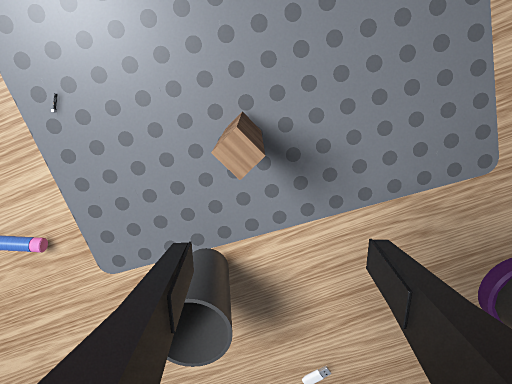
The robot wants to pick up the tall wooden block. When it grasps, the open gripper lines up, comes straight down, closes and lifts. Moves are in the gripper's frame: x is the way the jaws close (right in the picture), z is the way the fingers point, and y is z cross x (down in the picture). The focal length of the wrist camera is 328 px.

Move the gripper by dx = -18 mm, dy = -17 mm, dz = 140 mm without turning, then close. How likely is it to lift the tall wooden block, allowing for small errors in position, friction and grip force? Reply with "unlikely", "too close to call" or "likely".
likely

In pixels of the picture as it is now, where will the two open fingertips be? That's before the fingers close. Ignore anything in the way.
(199, 149) and (288, 147)

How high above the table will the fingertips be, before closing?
73 mm
